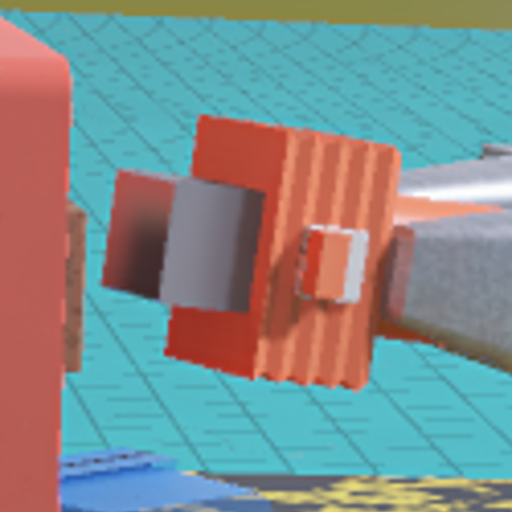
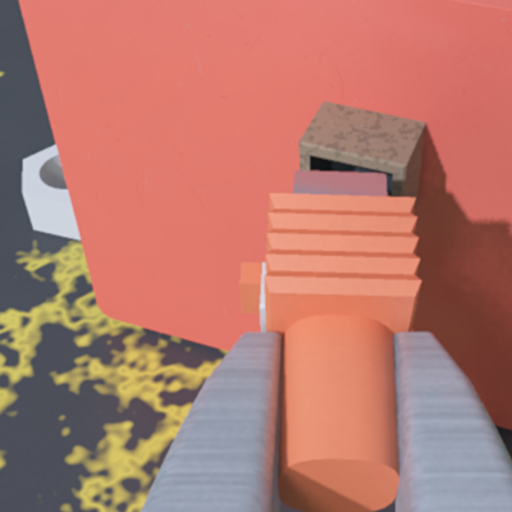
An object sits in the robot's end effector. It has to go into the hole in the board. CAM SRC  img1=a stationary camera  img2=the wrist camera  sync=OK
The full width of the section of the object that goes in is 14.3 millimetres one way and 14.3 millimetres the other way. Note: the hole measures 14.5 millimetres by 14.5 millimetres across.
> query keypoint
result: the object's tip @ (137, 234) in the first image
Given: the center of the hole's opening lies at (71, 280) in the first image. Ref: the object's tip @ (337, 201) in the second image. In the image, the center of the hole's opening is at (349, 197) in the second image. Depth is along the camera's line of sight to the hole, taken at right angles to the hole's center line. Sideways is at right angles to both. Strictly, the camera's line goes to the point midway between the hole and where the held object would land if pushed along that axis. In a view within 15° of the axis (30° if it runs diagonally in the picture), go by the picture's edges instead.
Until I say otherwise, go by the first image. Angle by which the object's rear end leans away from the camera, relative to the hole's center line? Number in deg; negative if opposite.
20
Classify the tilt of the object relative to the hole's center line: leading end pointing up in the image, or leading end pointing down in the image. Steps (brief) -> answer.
Leading end at (137, 234)
30 mm back along its center line: (354, 261)
If it were straight, that would be at (390, 239)
The difference has a component of 22.7 px down in the image
At about 8.48 px/mm, that's 22.7 / 8.48 = 2.7 mm
Its rear end leans asin(2.7 / 30) = 5° that way, so its leading end points up in the image
So: Up
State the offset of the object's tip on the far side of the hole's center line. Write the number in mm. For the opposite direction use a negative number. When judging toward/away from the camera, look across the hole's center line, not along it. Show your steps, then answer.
The first image: leading end at (137, 234), hole at (71, 280)
The second image: leading end at (337, 201), hole at (349, 197)
Let g be the gap along the axis, d the offset away from the first image's camera, and s the offset downward in the first image
s ≈ -5.4 mm
In the first image it looks 7.6 mm out along the axis: 0.98 g - 0.18 d = 7.6
In the second image it looks -1.4 mm across the axis (right is positive): 0.98 d + 0.18 s = -1.4
Solving: g = 7.7 mm, d = -0.4 mm
So: -0.4
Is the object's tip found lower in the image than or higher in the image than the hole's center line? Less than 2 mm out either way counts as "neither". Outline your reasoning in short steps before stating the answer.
Leading end at (137, 234), hole at (71, 280)
Gap along the axis ≈ 7.6 mm
Pushed straight in, it lands at (72, 233)
Its miss has a component of 46.8 px up in the image
Scale that way ≈ 8.73 px/mm
Offset = 46.8 / 8.73 = 5.4 mm
So: Higher
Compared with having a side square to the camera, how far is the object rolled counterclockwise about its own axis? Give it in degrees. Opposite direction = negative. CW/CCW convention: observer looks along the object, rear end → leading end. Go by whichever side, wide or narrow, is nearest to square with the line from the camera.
3
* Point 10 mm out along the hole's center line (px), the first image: (156, 281)
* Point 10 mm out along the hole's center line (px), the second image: (330, 234)
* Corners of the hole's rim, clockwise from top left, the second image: (309, 154), (393, 173), (387, 238), (309, 220)
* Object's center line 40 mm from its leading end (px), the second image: (337, 423)
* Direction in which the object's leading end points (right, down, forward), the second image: [0.00, -0.81, 0.59]
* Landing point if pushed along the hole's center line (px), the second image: (352, 173)
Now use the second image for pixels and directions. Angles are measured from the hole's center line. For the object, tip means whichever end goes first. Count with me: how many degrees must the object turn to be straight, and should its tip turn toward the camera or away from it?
2 degrees, away from the camera.
